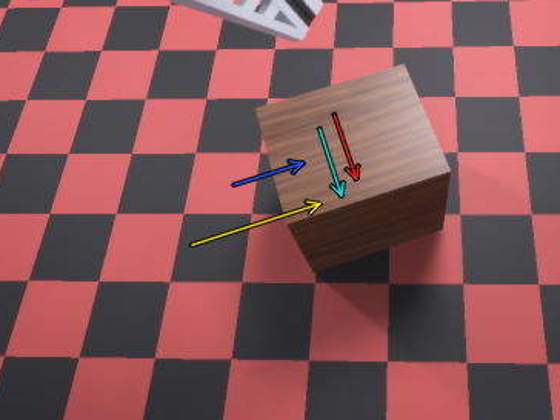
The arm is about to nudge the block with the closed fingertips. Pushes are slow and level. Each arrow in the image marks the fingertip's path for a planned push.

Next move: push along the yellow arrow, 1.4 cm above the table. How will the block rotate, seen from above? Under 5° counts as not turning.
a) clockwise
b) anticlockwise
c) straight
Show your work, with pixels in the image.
The push goes from (191, 245) to (320, 203).
In the image, it goes mostly right.
The center of mass is at (356, 173). Projected to the push's height, it's at (359, 190).
The push's line passes through the center of mass.
Pushing right, through the center of mass, slides it with almost no turn.
Answer: c
